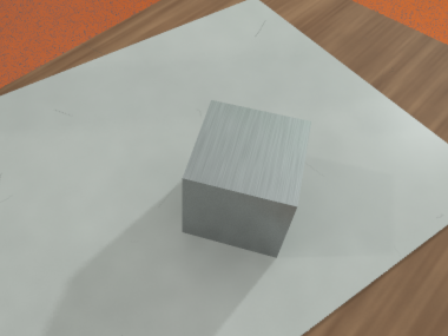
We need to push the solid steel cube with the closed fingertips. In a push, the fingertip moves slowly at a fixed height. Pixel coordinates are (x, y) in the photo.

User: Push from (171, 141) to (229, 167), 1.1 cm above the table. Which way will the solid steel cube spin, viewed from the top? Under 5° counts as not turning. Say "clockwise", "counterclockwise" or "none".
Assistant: clockwise
